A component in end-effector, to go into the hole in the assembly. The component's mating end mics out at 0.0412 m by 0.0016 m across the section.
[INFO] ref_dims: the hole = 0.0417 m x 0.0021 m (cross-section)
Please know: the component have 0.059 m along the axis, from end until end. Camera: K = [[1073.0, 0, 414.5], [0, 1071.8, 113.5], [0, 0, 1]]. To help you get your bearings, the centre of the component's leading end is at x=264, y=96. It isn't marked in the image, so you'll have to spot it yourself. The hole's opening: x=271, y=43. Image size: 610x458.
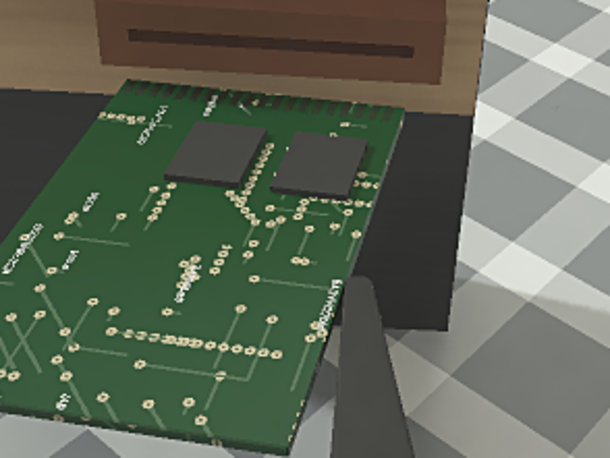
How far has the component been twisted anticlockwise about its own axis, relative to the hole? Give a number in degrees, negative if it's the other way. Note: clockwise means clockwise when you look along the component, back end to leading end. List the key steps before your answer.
Across its leading end, its midline runs from x=129, y=82 to x=404, y=111
Matched to the hole, that would run from x=128, y=74 to x=403, y=119
So it's rolled about 4° anticlockwise
Answer: 4
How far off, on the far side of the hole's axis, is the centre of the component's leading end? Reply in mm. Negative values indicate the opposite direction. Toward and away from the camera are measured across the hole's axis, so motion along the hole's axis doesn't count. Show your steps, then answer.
Leading end at x=264, y=96, hole at x=271, y=43
Gap along the axis ≈ 7.2 mm
Pushed straight in, it lands at x=269, y=69
Its miss has a component of 25.9 px further from the camera
Scale that way ≈ 5.7 px/mm
Offset = 25.9 / 5.7 = 4.5 mm
Answer: 4.5
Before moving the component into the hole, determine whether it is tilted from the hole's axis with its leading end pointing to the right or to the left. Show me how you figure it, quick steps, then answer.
Leading end at x=264, y=96
50 mm back along its center line: x=124, y=351
If it were straight, that would be at x=209, y=361
The difference has a component of 86.1 px to the left
At about 9.64 px/mm, that's 86.1 / 9.64 = 8.9 mm
Its back end leans asin(8.9 / 50) = 10° that way, so its leading end points to the right
Answer: Right
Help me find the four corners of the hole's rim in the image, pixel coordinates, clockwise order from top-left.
x=127, y=28, x=414, y=46, x=413, y=58, x=128, y=41
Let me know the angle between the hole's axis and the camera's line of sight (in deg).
32°
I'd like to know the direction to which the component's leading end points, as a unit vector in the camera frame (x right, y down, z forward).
[0.18, -0.55, 0.81]
